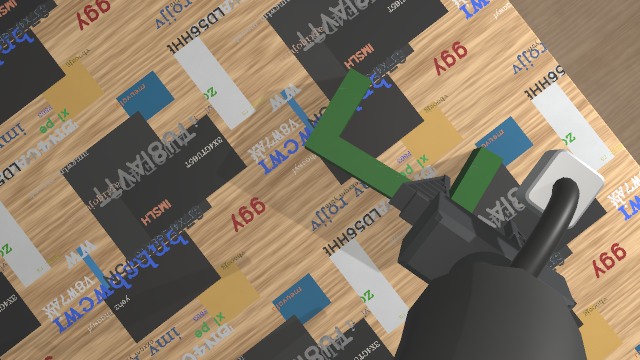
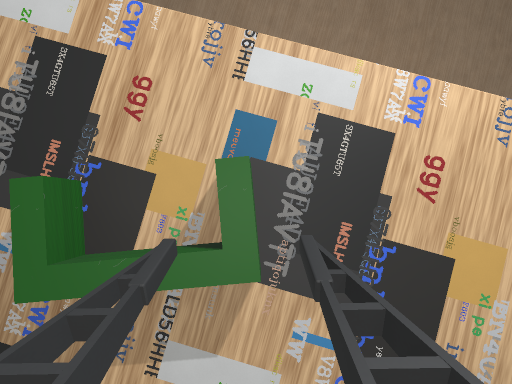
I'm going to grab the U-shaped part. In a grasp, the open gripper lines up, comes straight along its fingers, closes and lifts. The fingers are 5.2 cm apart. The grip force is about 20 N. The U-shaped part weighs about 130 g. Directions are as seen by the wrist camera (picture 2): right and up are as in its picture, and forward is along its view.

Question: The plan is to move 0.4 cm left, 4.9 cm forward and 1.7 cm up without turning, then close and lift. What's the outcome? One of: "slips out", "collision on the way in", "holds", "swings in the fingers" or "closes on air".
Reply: holds
